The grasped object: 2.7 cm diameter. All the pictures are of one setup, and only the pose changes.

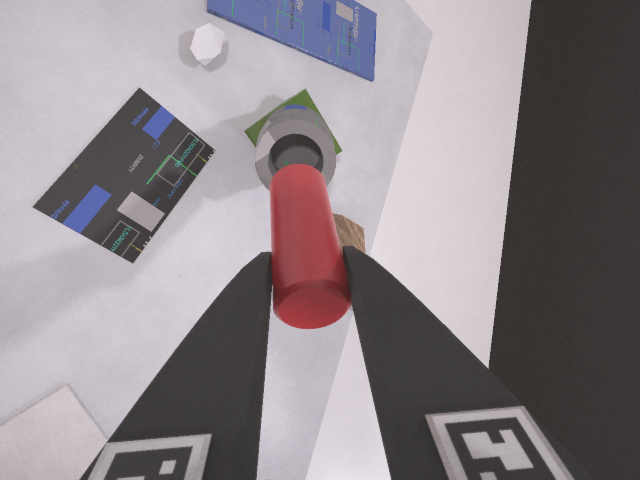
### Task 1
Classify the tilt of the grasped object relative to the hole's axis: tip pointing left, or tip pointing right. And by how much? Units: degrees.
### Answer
3 degrees left
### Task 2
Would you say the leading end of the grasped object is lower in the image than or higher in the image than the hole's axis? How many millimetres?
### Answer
7.2 mm lower
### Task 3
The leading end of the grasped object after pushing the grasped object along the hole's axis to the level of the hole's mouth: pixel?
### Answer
(297, 175)
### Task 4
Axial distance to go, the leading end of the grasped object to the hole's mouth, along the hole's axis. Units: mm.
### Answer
Unclear when looking along the axis: roughly 17 to 37 mm. A side view would settle it.

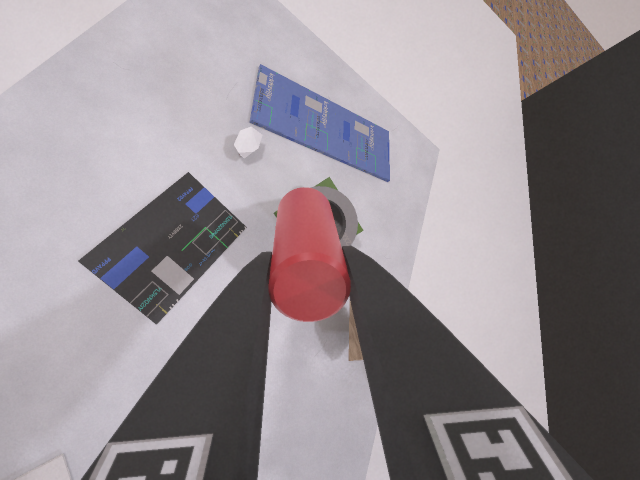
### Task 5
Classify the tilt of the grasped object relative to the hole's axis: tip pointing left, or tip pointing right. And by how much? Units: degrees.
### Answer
3 degrees left
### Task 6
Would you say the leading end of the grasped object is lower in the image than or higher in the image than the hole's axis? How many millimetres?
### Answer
6.9 mm higher
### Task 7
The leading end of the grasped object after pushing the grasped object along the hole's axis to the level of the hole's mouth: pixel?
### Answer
(305, 211)
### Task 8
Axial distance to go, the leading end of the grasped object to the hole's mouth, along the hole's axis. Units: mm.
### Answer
Unclear when looking along the axis: roughly 18 to 39 mm. A side view would settle it.

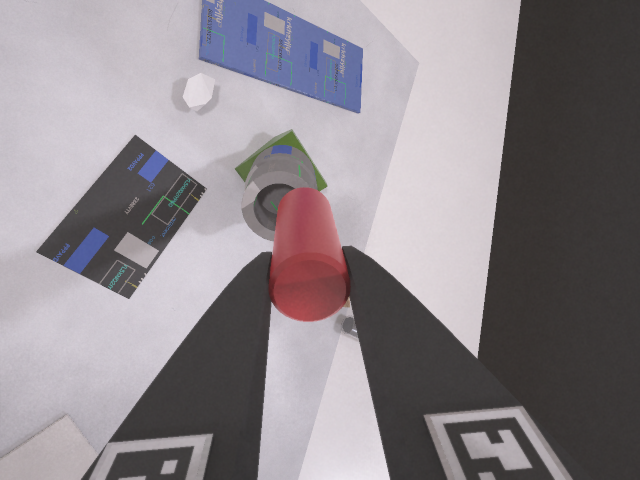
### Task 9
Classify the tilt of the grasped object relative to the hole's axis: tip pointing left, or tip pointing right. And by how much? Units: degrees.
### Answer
0 degrees
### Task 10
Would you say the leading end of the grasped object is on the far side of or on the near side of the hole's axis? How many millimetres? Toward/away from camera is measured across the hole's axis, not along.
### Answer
6.4 mm to the near side
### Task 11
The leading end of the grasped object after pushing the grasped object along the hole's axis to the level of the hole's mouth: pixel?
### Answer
(303, 198)
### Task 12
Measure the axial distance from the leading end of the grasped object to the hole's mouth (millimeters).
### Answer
21.1

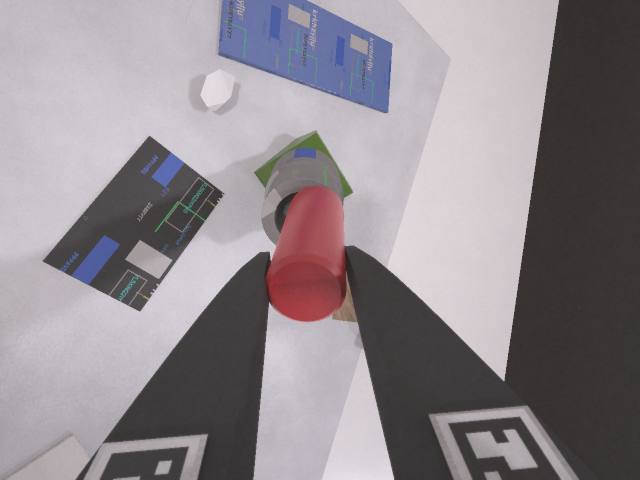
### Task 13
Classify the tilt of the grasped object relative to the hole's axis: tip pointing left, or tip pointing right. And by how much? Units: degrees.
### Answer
4 degrees right
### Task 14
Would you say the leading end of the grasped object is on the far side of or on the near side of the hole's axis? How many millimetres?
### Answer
5.1 mm to the near side
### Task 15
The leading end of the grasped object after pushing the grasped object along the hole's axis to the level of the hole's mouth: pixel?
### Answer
(316, 209)
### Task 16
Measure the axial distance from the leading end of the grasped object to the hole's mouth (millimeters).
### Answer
0.9

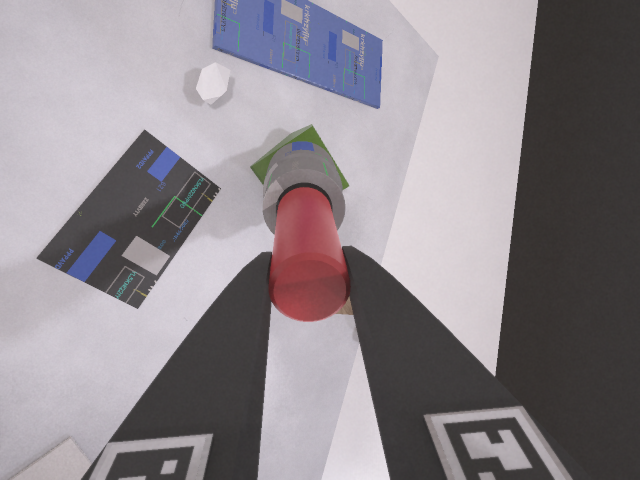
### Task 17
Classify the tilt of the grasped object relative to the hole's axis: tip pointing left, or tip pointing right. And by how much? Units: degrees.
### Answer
0 degrees
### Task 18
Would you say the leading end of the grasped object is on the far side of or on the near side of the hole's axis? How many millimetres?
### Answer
0.0 mm
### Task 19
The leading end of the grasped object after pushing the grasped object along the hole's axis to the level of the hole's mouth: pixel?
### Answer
(304, 209)
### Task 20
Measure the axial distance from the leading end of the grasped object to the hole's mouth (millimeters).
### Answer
2.6

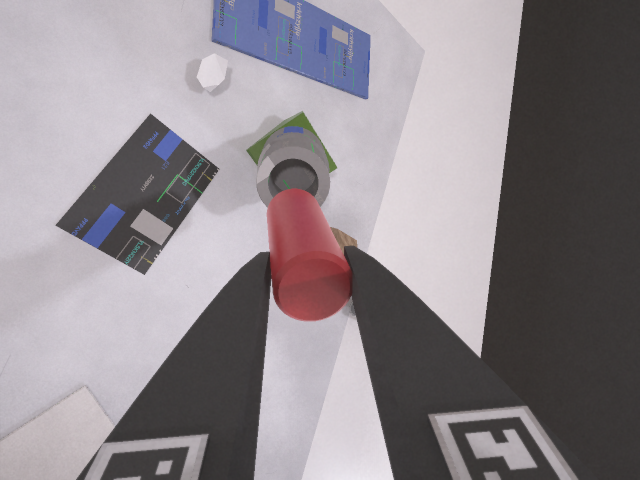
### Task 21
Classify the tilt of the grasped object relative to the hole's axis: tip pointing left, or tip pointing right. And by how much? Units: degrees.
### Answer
6 degrees left
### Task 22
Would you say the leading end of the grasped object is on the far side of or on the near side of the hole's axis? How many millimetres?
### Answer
6.4 mm to the far side
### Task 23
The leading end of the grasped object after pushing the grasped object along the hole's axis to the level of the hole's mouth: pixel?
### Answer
(293, 194)
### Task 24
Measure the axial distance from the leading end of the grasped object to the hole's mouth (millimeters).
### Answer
30.4
